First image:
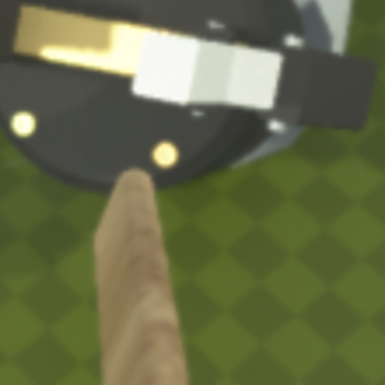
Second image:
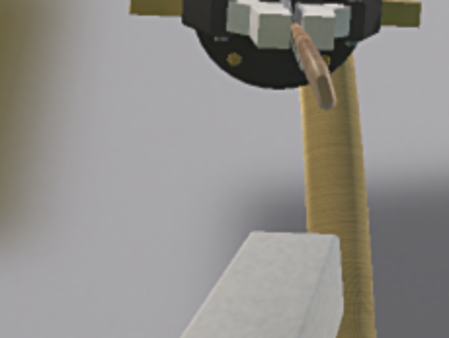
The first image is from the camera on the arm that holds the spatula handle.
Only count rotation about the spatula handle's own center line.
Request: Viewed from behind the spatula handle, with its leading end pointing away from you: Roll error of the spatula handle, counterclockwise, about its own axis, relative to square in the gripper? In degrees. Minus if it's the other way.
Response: -19

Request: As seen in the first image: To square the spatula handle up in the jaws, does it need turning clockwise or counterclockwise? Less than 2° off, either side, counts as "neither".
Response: counterclockwise
